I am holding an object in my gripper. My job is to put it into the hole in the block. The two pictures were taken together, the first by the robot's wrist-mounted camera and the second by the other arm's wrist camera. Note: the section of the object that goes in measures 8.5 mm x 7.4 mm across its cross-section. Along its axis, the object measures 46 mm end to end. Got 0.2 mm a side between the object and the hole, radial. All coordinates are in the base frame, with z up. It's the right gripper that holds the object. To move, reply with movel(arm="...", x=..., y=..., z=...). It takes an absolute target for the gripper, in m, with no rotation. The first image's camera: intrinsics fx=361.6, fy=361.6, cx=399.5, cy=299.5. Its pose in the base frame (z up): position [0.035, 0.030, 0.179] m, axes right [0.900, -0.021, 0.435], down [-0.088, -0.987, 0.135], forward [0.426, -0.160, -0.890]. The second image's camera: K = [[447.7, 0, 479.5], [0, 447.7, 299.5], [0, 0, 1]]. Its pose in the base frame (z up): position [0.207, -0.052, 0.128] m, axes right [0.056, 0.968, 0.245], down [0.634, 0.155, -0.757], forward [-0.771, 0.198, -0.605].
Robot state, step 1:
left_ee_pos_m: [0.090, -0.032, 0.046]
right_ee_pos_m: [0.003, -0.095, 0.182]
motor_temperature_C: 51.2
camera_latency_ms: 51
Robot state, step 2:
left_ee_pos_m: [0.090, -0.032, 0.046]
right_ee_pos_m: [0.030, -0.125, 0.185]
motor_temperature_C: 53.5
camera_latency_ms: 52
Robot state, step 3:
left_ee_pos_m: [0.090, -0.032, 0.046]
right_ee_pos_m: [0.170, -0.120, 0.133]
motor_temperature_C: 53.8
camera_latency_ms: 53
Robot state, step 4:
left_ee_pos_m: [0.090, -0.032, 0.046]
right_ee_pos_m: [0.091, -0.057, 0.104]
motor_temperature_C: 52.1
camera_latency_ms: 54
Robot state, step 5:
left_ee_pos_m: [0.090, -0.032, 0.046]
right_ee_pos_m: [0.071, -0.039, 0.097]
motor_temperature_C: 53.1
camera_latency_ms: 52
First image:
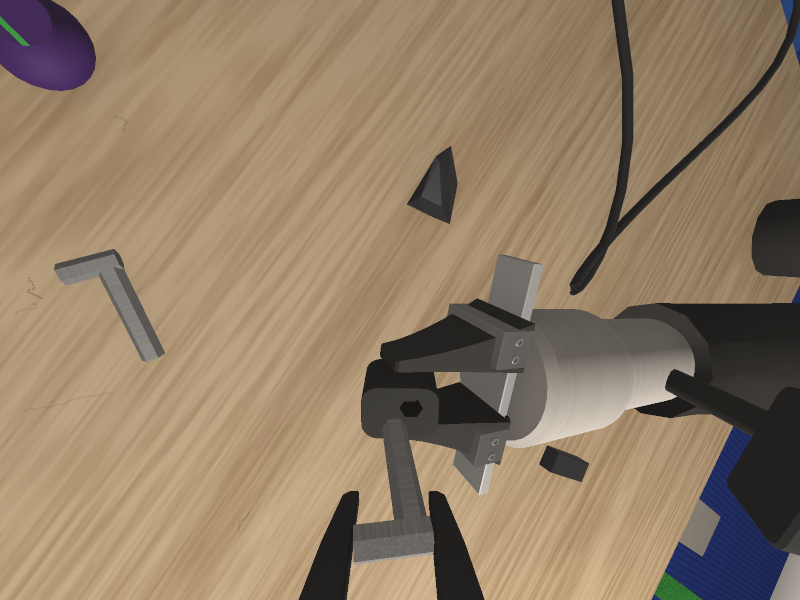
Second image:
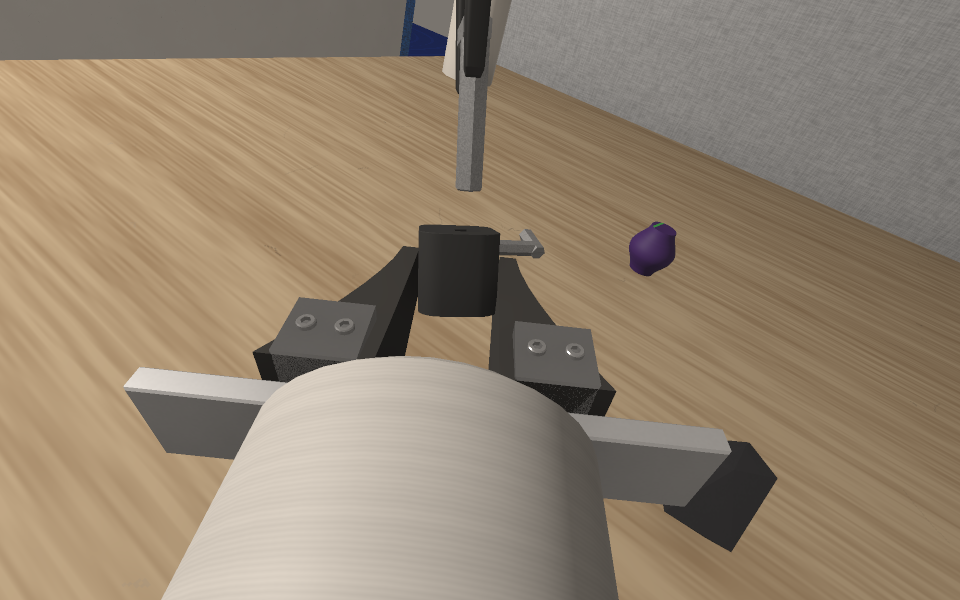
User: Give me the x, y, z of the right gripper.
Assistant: [0.071, -0.039, 0.097]
